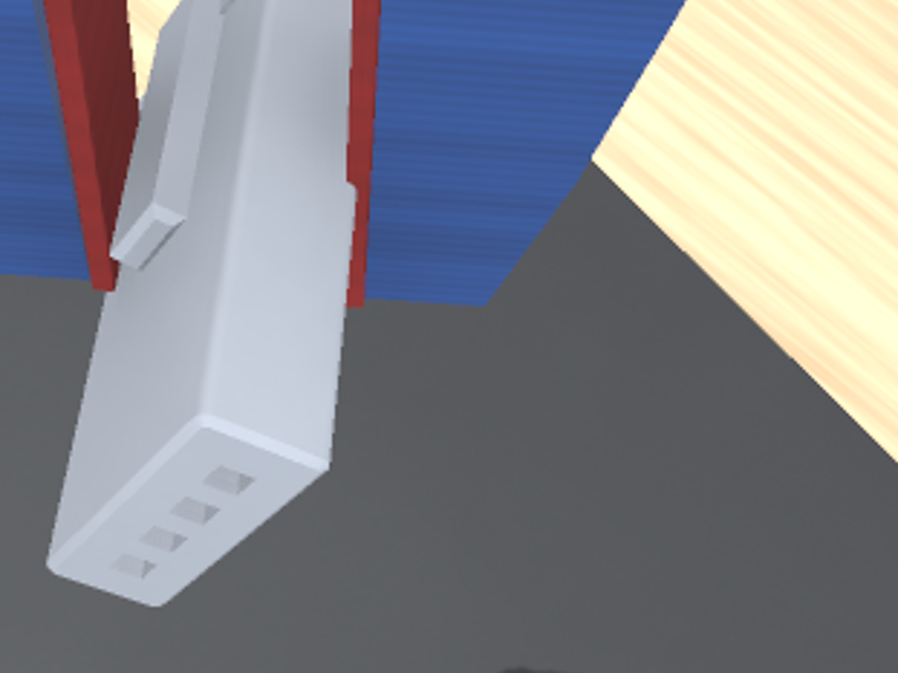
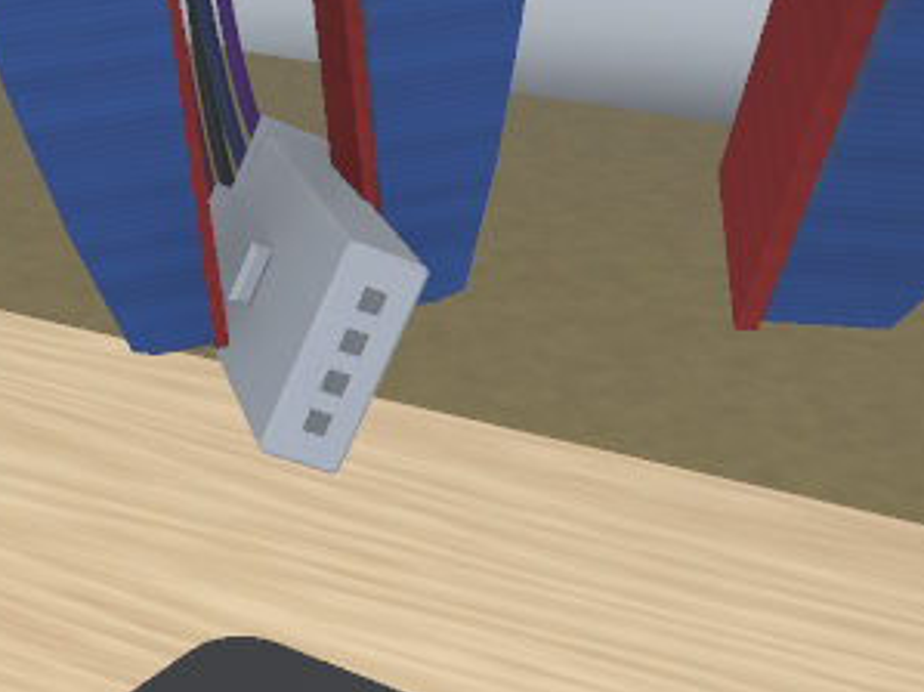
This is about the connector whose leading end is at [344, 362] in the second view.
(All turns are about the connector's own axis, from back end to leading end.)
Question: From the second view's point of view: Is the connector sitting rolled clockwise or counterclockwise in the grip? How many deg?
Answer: Clockwise, 30.1°
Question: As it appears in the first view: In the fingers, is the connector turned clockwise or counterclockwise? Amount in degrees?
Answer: Clockwise, 30.1°
